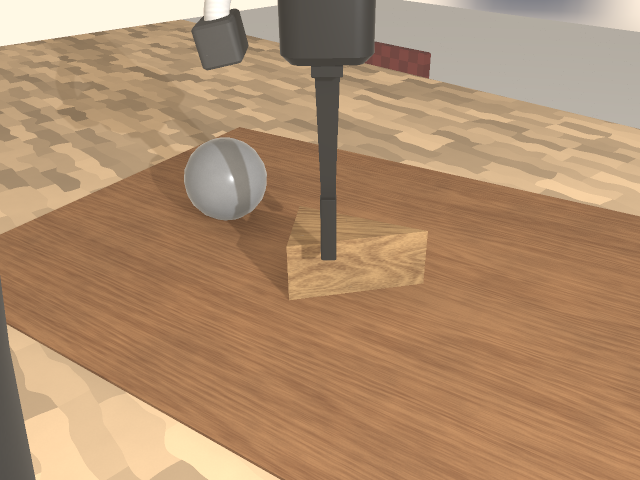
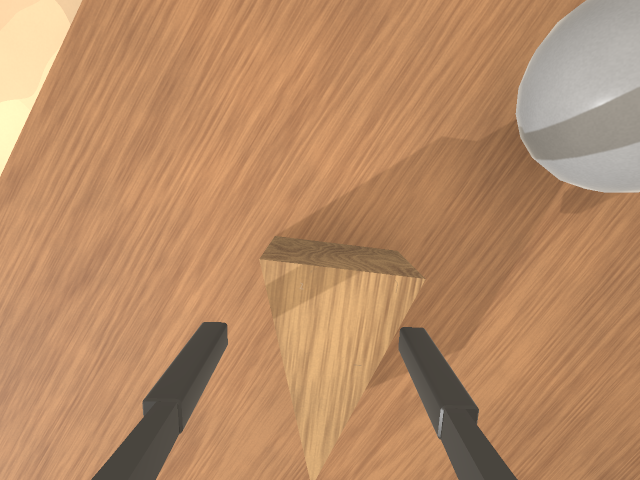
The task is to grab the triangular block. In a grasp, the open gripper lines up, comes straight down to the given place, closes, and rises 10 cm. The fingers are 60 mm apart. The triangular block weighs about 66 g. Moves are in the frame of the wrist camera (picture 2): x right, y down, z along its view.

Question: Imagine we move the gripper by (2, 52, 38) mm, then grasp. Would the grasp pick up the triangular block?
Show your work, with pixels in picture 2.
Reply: Open fingertips: (253, 423) and (383, 426)
Their height above the table: 17 mm
Way in: clear.
The fingers overlap it by 25 mm from their tips.
Width at the pads: 6 mm
Once gripped, the pads press on it about 20° from head-on.
Weight: about 66 g
Center of mass: (329, 323), 53 mm horizontally from the middle of where it's gripped
The pads can hold that.
Answer: Yes.

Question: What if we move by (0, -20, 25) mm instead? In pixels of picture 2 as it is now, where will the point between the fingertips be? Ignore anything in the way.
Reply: (314, 272)

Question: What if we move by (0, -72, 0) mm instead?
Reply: (313, 132)

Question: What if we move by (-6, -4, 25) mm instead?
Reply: (300, 309)

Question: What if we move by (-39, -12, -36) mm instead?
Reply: (152, 330)

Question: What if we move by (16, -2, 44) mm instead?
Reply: (347, 306)

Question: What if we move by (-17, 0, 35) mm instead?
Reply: (277, 314)

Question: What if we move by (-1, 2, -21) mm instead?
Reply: (308, 365)
